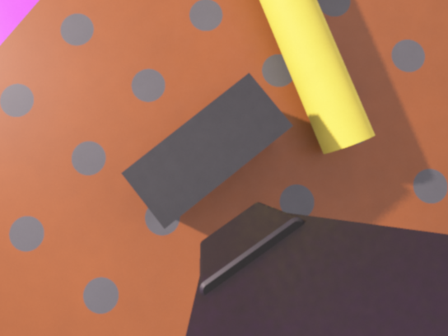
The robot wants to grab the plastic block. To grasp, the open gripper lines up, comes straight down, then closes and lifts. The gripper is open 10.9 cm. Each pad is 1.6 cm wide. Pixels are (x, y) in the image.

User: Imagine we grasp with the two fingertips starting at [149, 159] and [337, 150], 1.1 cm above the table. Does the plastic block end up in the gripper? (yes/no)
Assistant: no
